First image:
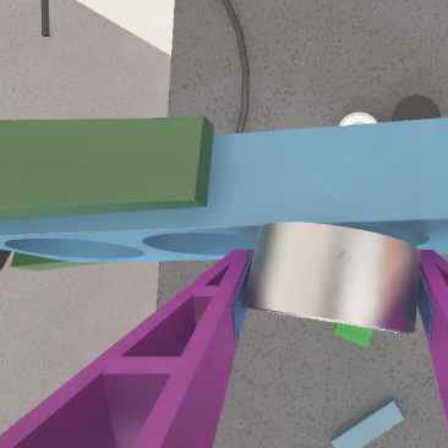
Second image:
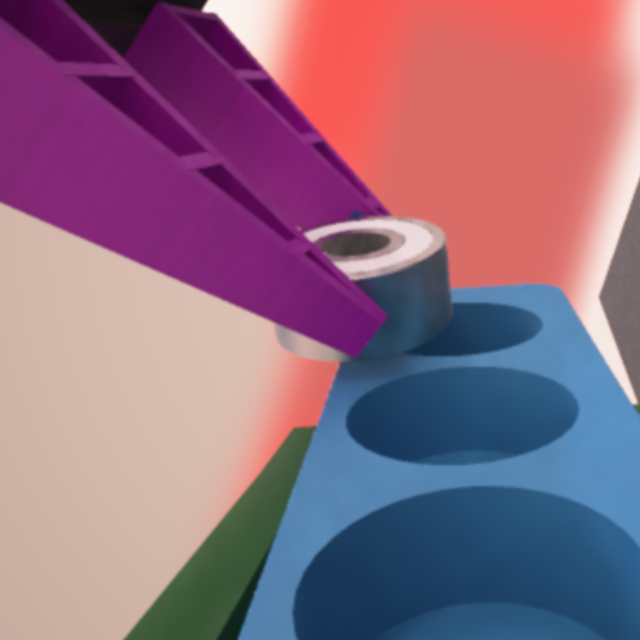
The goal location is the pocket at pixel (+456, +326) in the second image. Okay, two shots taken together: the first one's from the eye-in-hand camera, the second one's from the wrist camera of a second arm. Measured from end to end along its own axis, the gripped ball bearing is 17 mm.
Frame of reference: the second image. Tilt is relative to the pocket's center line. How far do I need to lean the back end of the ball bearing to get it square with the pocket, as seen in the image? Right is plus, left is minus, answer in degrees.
2°

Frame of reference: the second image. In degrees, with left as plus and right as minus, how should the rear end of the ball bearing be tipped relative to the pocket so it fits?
-2°

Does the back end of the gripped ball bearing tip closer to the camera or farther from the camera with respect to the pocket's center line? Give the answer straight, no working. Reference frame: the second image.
closer

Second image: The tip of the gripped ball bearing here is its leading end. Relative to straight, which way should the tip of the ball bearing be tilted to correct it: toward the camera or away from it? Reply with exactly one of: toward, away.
toward

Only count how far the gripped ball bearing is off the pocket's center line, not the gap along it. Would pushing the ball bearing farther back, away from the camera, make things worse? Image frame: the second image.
No
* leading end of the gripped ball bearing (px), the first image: [338, 243]
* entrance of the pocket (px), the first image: [360, 241]
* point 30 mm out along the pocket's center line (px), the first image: [363, 362]
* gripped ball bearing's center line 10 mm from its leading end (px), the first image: [332, 288]
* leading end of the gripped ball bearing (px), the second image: [365, 318]
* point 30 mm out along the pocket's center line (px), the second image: [449, 190]
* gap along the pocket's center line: 3.9 mm
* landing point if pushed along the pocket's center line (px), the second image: [366, 336]
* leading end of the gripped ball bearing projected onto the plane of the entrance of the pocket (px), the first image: [338, 226]

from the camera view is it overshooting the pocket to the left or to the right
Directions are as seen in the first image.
to the left
